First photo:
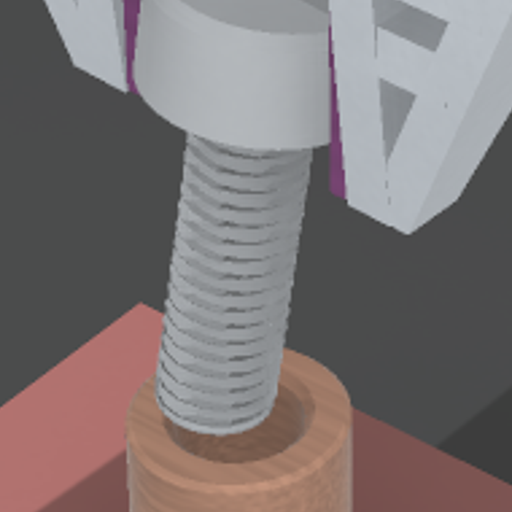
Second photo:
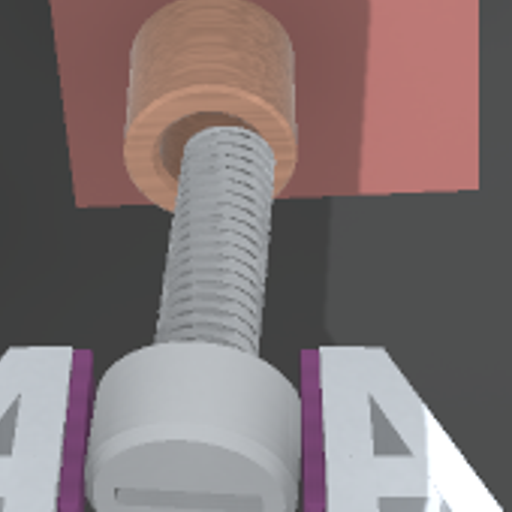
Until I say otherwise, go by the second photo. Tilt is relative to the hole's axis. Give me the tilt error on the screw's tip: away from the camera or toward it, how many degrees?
Toward the camera, 6°
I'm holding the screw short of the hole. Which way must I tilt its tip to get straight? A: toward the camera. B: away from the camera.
B
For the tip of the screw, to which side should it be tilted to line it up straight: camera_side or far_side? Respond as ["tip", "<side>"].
["tip", "far_side"]
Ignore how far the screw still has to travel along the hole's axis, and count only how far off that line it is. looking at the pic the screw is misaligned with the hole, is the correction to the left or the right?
to the left
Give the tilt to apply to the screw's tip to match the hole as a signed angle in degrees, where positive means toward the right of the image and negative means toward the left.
-5°
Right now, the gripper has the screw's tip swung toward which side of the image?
Right
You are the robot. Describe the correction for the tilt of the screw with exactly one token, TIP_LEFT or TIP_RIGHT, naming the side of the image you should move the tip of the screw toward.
TIP_LEFT
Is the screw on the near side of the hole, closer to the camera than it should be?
Yes
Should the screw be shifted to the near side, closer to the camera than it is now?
No
